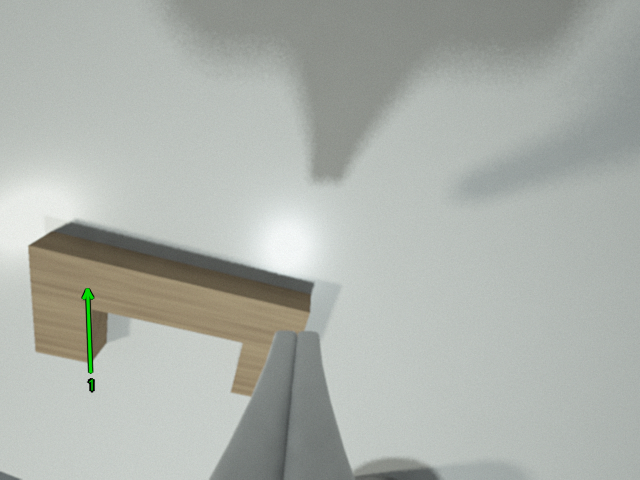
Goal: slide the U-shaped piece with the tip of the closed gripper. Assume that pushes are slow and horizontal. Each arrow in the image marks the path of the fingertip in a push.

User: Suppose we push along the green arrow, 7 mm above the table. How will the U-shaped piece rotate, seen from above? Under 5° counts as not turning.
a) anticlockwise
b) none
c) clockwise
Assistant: c
